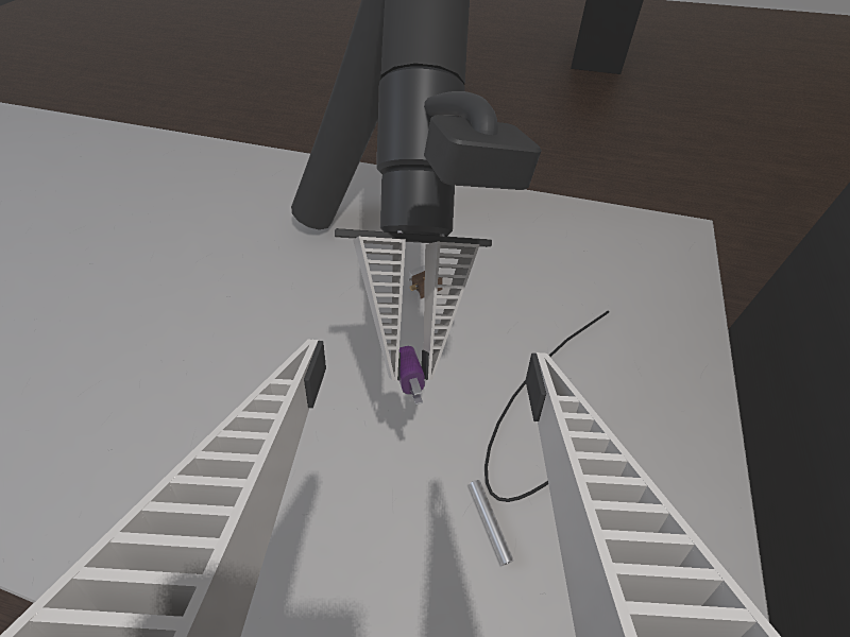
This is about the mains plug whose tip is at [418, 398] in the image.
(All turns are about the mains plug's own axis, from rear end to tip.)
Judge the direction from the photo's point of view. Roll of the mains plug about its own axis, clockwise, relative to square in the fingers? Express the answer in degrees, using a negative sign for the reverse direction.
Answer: -15

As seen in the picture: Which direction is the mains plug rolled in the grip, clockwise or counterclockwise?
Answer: counterclockwise

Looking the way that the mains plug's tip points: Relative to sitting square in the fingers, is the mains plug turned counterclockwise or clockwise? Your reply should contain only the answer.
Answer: clockwise

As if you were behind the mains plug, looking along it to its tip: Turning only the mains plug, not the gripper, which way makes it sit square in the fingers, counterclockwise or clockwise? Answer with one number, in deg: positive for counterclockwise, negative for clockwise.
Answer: +15
